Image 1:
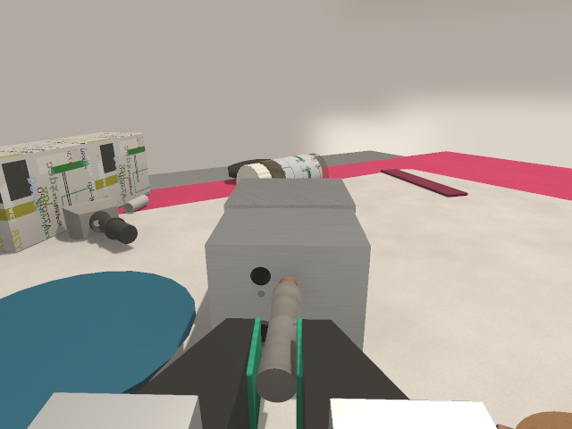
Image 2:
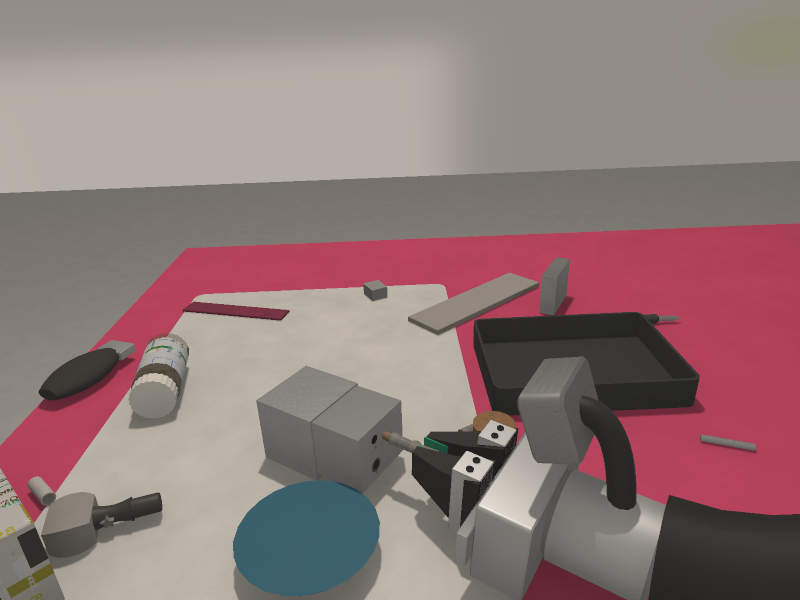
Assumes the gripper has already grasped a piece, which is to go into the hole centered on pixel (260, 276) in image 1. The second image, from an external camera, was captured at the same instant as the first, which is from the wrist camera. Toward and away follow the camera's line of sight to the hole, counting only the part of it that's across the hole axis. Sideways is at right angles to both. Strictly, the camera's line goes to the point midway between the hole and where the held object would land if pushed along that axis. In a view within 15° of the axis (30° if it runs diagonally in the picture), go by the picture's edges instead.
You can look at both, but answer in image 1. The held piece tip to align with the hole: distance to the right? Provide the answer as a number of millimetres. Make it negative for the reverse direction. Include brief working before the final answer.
Tip at (288, 284), hole at (260, 276)
Gap along the axis ≈ 1.8 mm
Pushed straight in, it lands at (288, 281)
Its miss has a component of 28.2 px to the right
Scale that way ≈ 3.35 px/mm
Offset = 28.2 / 3.35 = 8.4 mm
So: -8.4
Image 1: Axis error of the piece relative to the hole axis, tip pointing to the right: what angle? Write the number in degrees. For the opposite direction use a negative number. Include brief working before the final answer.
Tip at (288, 284)
30 mm back along its center line: (279, 352)
If it were straight, that would be at (285, 352)
The difference has a component of 5.5 px to the left
At about 4.61 px/mm, that's 5.5 / 4.61 = 1.2 mm
Its rear end leans asin(1.2 / 30) = 2° that way, so its tip points to the right
So: +2
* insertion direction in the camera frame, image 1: [0.03, -0.33, 0.94]
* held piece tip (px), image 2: (384, 435)
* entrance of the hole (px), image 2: (374, 439)
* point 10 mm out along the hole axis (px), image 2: (387, 444)
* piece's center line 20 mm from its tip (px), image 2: (410, 446)
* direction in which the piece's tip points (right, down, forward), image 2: [-0.82, -0.21, 0.53]
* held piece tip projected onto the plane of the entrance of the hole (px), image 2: (381, 434)
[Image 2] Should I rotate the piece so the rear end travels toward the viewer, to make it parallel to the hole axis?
no
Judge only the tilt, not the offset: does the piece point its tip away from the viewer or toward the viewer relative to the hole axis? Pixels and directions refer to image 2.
away
